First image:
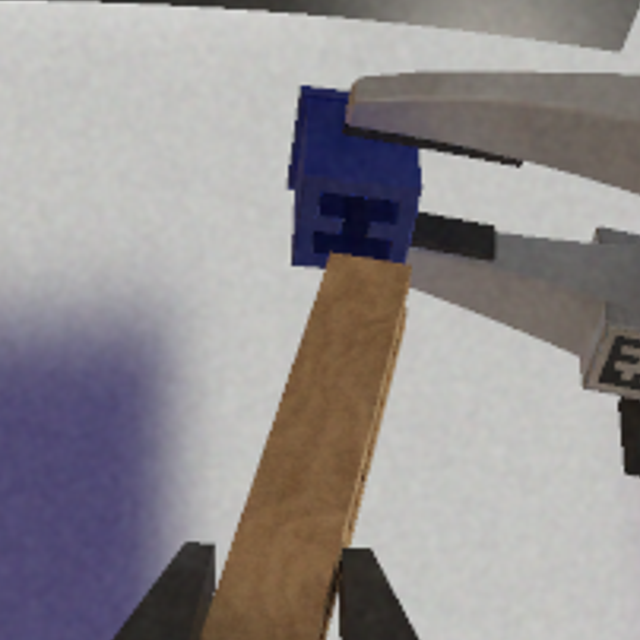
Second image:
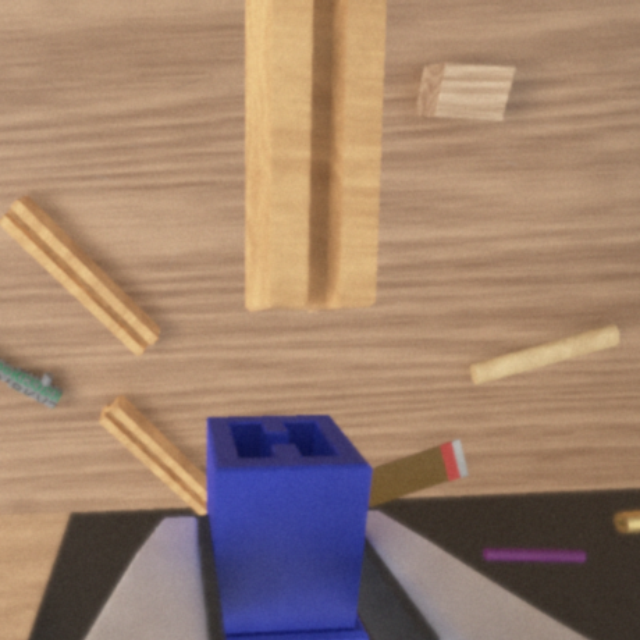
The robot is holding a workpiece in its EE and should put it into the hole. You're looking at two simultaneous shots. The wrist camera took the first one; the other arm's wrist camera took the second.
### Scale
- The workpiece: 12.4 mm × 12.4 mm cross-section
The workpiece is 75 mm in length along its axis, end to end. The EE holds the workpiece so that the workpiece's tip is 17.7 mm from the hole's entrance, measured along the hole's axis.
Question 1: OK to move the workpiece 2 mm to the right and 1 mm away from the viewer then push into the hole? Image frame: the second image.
No. That move goes the wrong way. Tilt the workpiece's rear end 2 deg to the right and 11 deg toward the viewer, pivoting on its tip. Twist it 6 deg clockwise, as seen from its rear end. Shift the workpiece 2 mm to the left and 1 mm away from the viewer. Then push it straight in.
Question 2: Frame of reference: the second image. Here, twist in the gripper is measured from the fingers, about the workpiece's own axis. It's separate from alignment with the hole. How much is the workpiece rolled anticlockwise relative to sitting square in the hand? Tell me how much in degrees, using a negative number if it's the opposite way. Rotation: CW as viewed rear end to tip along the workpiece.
0
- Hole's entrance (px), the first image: (354, 228)
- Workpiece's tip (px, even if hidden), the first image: (369, 288)
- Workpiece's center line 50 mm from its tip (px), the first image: (298, 529)
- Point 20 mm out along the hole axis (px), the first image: (355, 306)
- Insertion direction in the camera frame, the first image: [0.04, -0.78, 0.63]
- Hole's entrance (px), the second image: (280, 437)
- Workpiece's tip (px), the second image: (305, 309)
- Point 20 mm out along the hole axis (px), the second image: (287, 289)
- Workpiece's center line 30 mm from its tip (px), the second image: (310, 45)
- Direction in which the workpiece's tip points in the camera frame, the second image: [0.01, 0.99, 0.15]
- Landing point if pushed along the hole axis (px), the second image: (297, 442)
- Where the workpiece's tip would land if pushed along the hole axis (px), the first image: (367, 220)
